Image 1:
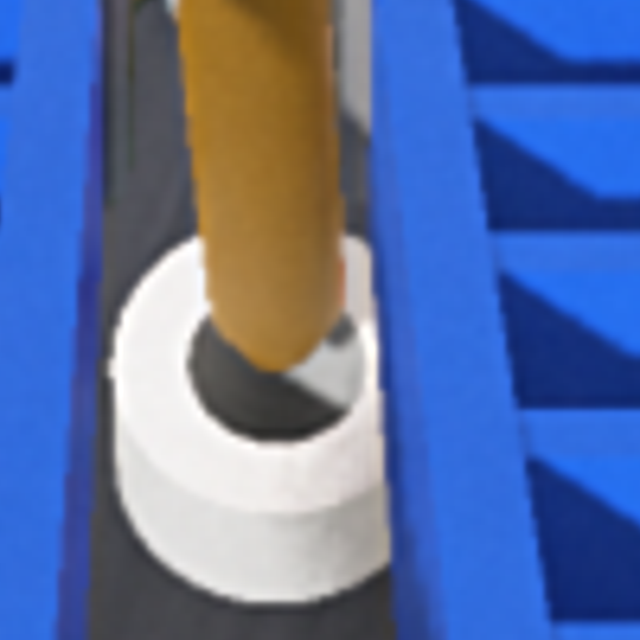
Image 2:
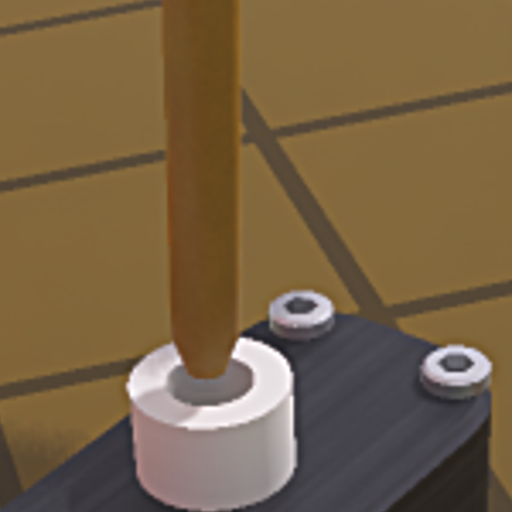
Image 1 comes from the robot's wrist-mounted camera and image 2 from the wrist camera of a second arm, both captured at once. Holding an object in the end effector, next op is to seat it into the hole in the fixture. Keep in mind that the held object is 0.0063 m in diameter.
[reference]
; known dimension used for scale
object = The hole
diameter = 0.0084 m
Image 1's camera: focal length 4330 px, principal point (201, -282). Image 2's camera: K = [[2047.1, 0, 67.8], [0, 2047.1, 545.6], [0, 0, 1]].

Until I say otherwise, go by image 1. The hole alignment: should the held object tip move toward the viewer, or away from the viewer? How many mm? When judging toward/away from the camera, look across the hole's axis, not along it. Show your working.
Image 1: tip at (278, 333), hole at (276, 363)
Image 2: tip at (205, 367), hole at (209, 380)
Let g be the gap along the axis, d the offset away from image 1's camera, and s the offset to the right in image 1
s ≈ 0.0 mm
In image 1 it looks 1.4 mm out along the axis: 0.47 g + 0.88 d = 1.4
In image 2 it looks 1.2 mm out along the axis: 0.83 g - 0.52 d + 0.22 s = 1.2
Solving: g = 1.8 mm, d = 0.6 mm
Final answer: Toward, 0.6 mm
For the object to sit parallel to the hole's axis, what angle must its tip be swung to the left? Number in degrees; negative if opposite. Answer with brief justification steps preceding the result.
Tip at (278, 333)
20 mm back along its center line: (261, 107)
If it were straight, that would be at (285, 107)
The difference has a component of 24.1 px to the left
At about 23.65 px/mm, that's 24.1 / 23.65 = 1.0 mm
Its back end leans asin(1.0 / 20) = 3° that way, so its tip points to the right
Final answer: 3
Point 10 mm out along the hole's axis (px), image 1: (280, 257)
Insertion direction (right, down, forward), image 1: [0.00, 0.59, 0.81]
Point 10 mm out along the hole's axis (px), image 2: (203, 288)
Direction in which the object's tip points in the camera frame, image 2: [0.05, 0.77, 0.64]
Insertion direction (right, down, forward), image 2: [0.10, 0.78, 0.62]
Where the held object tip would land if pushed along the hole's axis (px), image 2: (207, 384)
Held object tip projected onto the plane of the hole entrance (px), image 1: (278, 352)
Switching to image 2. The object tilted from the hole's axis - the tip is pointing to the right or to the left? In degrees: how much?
Left, 3°
